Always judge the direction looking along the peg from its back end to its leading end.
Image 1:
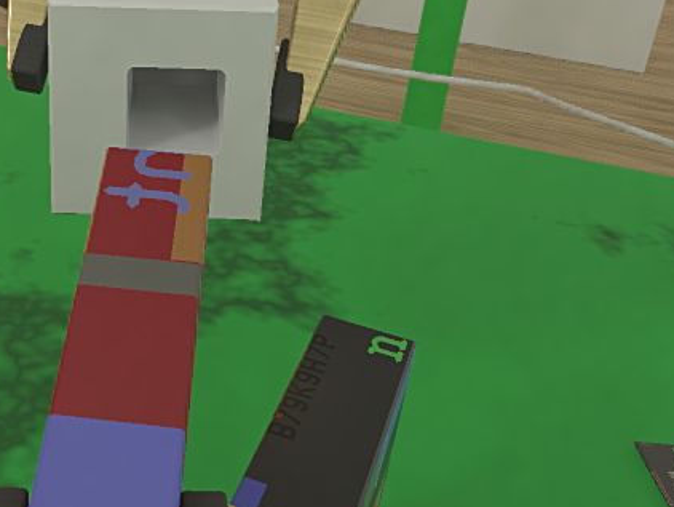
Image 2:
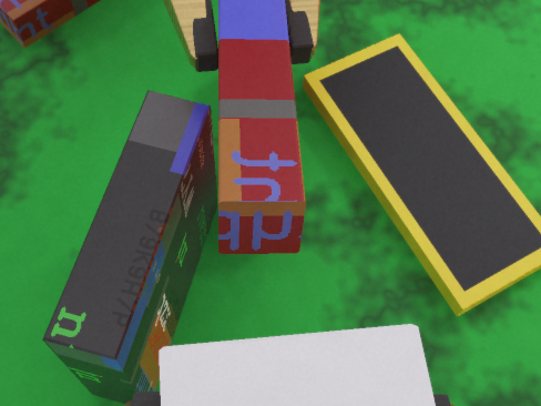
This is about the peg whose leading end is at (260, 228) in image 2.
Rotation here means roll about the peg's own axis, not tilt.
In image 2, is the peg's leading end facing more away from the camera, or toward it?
Toward
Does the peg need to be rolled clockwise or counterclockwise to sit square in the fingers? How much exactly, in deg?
Clockwise, 1°
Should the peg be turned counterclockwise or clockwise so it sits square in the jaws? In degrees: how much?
Clockwise, 1°
